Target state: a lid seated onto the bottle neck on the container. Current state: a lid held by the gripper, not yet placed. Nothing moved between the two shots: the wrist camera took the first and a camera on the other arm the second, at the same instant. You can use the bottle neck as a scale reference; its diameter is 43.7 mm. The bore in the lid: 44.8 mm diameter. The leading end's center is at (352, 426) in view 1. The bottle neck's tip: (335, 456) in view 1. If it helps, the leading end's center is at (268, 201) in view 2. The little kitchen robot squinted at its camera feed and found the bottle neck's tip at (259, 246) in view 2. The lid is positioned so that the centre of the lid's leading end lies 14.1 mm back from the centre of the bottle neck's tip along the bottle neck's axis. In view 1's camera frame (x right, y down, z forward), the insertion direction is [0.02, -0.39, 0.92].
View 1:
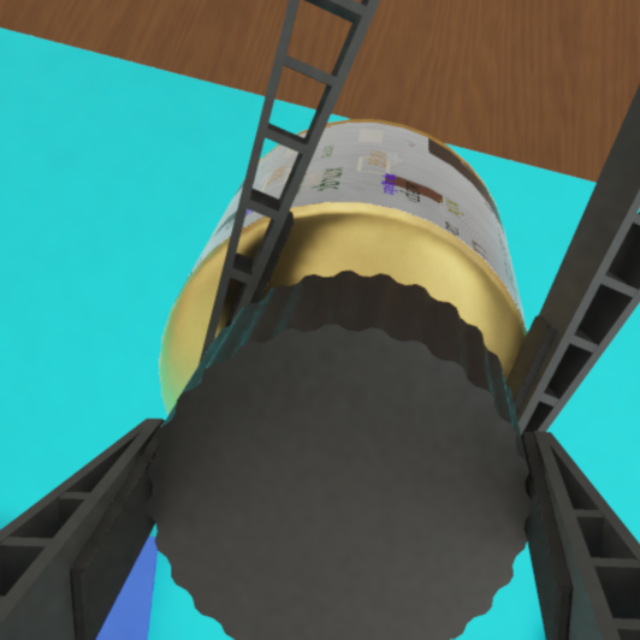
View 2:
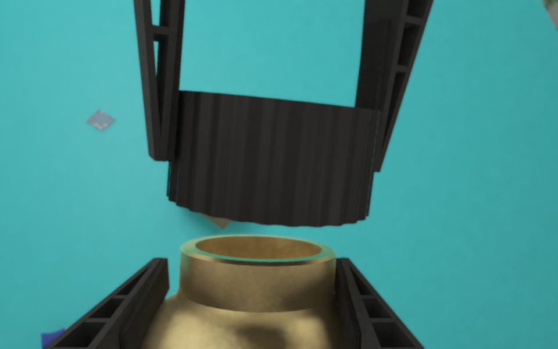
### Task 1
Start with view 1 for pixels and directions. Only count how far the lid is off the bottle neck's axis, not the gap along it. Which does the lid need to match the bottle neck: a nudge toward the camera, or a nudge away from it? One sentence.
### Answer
It needs a nudge away from the camera.
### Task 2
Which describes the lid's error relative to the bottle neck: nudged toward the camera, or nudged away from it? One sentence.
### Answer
It's nudged toward the camera.
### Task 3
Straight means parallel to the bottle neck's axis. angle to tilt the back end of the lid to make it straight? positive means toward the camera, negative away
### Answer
-7°
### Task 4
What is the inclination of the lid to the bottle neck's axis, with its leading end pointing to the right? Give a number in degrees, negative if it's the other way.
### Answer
+1
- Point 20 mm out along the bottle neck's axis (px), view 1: (325, 528)
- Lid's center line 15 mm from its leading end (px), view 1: (344, 471)
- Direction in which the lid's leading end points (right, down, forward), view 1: [0.02, -0.28, 0.96]
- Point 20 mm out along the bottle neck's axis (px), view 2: (262, 175)
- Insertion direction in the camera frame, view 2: [-0.05, 1.00, 0.03]
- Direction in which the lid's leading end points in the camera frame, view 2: [-0.10, 0.99, 0.14]
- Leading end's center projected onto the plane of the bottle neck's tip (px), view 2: (265, 257)
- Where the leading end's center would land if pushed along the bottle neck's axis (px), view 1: (357, 381)
